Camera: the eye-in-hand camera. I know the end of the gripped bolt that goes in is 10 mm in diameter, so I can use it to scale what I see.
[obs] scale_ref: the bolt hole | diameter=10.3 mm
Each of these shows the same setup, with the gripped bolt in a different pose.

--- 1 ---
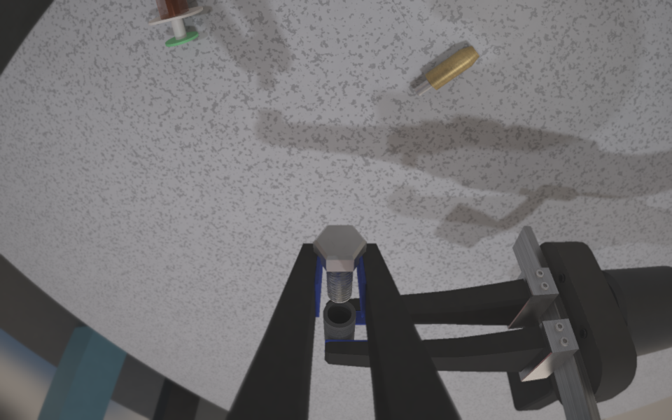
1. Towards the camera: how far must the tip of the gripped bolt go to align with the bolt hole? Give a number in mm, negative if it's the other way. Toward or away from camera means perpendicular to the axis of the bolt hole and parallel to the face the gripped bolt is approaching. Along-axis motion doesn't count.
0

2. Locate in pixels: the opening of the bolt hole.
(339, 313)

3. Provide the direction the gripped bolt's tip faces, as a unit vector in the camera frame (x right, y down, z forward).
[0.00, 0.72, 0.69]

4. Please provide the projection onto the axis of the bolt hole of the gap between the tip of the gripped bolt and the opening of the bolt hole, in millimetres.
16 mm

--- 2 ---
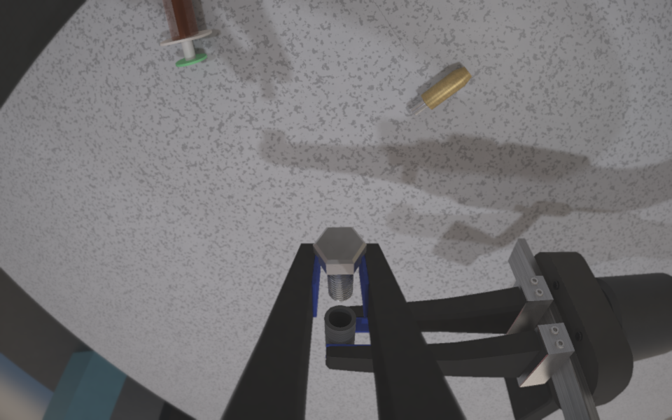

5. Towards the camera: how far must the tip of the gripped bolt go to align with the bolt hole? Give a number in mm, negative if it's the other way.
-2

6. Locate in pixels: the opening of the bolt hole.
(340, 317)

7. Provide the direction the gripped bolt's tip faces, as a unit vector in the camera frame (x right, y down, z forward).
[0.02, 0.68, 0.74]

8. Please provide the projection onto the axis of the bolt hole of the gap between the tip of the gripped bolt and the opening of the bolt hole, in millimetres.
21 mm

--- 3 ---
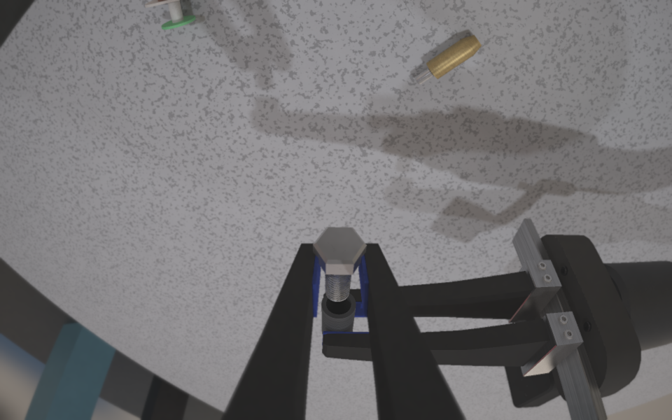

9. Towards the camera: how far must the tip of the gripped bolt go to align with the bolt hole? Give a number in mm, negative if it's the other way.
1

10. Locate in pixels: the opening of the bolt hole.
(338, 303)

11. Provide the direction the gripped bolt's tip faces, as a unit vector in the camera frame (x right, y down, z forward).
[-0.02, 0.68, 0.74]

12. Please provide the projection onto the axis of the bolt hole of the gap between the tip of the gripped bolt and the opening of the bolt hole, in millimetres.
7 mm

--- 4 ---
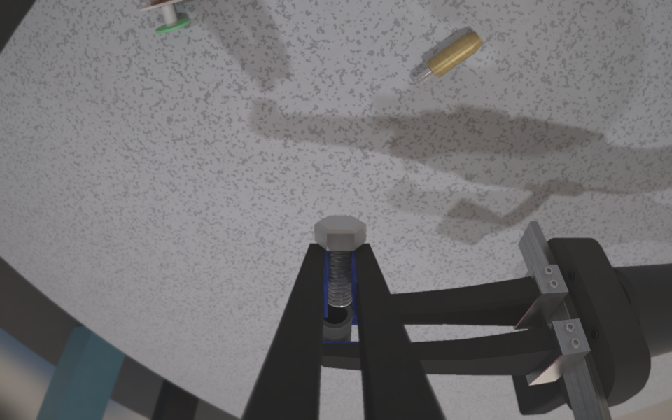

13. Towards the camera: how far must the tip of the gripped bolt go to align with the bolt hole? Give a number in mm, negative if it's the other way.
0

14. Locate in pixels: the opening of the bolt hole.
(334, 312)

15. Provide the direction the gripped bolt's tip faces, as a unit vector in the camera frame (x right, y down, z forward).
[-0.01, 0.95, 0.32]

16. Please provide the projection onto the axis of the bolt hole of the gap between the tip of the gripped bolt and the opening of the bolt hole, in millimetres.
9 mm

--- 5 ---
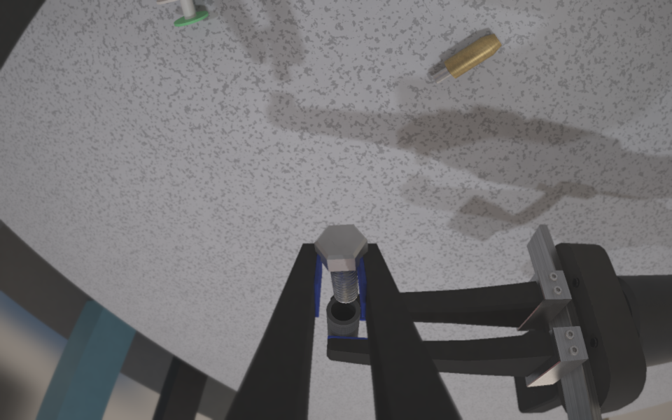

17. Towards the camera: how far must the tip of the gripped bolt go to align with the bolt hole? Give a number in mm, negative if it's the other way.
2

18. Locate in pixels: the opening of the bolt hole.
(343, 309)

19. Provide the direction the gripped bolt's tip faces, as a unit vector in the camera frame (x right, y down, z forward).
[0.08, 0.73, 0.68]

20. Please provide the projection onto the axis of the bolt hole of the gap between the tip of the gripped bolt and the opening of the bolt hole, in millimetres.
10 mm

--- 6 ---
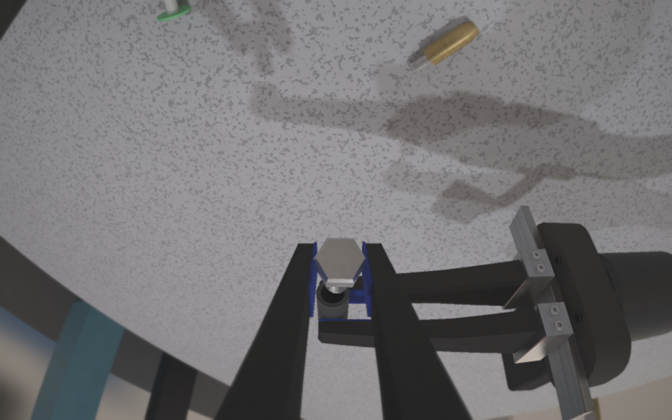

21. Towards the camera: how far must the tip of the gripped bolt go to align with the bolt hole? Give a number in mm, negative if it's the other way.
0

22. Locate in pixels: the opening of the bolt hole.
(332, 292)

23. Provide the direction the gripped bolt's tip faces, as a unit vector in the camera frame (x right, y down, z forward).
[-0.04, 0.42, 0.91]

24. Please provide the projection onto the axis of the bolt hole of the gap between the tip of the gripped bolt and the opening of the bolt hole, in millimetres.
8 mm

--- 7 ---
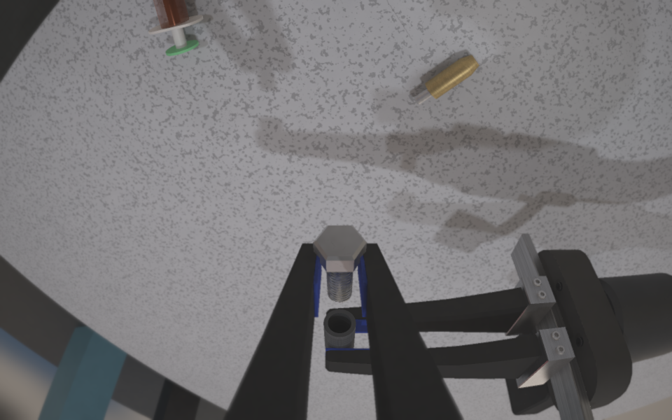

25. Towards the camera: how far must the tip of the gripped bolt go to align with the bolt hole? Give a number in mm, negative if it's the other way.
2

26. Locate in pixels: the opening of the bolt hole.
(339, 322)

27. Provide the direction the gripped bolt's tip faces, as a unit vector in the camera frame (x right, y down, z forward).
[0.01, 0.72, 0.70]

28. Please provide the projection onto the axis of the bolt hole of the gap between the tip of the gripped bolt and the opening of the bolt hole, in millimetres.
21 mm

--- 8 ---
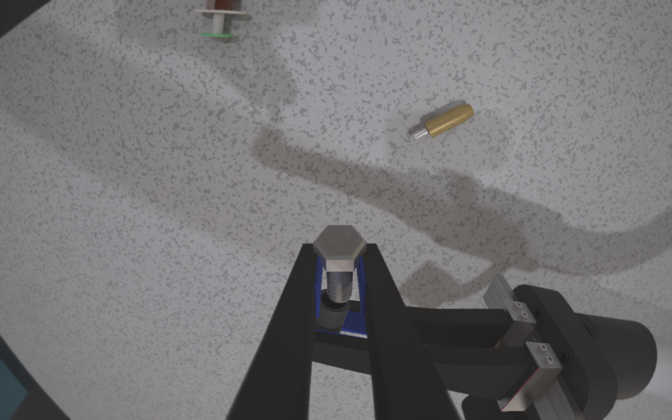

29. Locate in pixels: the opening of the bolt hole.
(333, 300)

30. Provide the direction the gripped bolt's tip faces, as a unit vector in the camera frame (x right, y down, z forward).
[0.00, 0.72, 0.69]

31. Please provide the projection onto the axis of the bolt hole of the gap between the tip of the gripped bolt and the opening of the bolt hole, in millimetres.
4 mm
